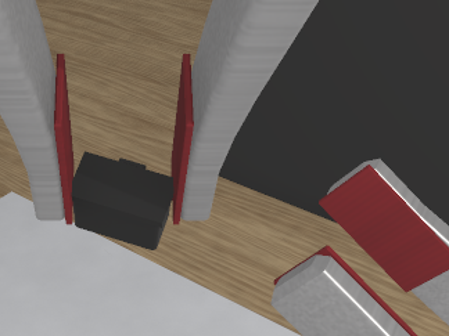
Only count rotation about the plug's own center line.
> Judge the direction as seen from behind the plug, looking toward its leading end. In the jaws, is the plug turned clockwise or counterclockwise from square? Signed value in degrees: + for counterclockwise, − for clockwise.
-19

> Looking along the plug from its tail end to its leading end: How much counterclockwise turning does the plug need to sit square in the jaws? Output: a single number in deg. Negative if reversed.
19
